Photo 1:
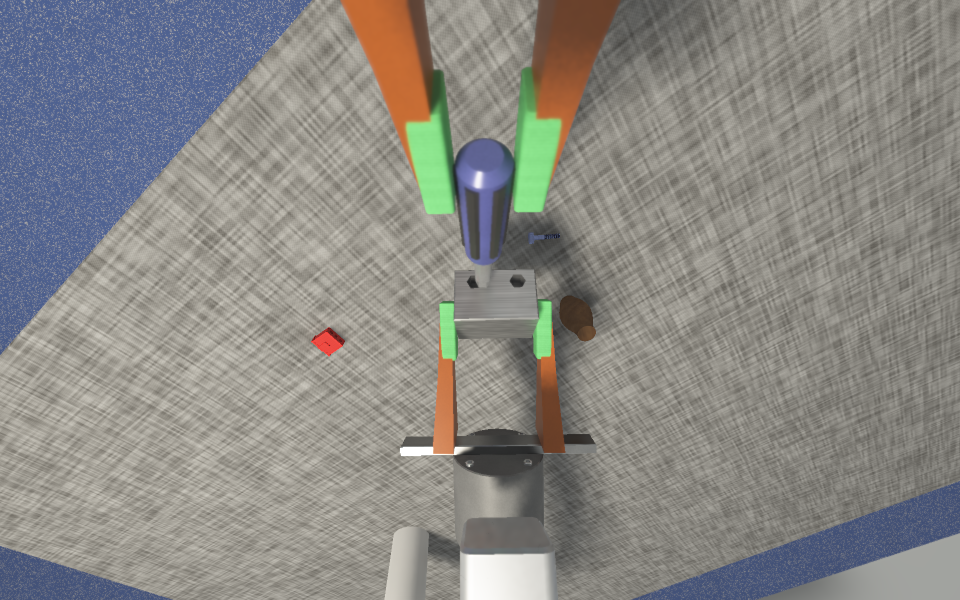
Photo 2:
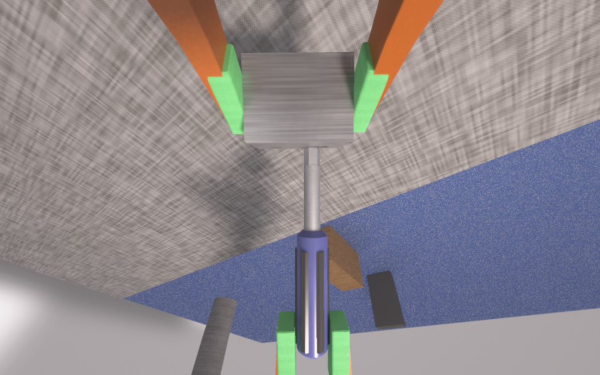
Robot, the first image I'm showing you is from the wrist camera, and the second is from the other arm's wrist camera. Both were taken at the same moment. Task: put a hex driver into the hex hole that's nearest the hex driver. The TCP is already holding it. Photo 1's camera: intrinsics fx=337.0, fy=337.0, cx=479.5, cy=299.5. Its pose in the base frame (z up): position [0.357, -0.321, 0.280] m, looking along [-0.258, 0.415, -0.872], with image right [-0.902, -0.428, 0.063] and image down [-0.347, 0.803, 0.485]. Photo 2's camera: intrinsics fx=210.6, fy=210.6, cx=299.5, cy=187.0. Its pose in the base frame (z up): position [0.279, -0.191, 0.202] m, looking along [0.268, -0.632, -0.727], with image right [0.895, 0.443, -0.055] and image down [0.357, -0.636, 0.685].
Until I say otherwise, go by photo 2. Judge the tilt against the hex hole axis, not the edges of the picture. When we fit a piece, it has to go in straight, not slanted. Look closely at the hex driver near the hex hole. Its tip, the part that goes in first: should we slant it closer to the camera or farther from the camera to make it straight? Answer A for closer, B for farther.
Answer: A

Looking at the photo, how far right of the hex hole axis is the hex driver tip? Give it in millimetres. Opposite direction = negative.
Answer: -5

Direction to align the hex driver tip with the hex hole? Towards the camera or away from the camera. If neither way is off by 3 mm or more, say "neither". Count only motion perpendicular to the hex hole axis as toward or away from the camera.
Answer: neither

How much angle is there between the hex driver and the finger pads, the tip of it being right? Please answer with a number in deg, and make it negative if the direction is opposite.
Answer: 1
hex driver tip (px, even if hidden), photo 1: (483, 281)
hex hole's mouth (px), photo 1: (474, 281)
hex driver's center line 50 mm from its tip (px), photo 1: (483, 245)
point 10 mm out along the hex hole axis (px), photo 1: (474, 273)
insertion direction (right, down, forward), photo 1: [0.02, 0.39, 0.92]
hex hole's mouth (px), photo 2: (320, 147)
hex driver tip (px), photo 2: (311, 148)
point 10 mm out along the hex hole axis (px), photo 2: (320, 165)
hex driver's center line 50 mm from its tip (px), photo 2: (312, 239)
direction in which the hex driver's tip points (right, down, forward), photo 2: [0.00, -1.00, 0.04]
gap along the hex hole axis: 1 mm
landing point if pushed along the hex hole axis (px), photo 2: (311, 147)
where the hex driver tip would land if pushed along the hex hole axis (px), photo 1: (483, 281)

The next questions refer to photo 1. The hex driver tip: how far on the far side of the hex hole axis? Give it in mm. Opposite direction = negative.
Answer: 0
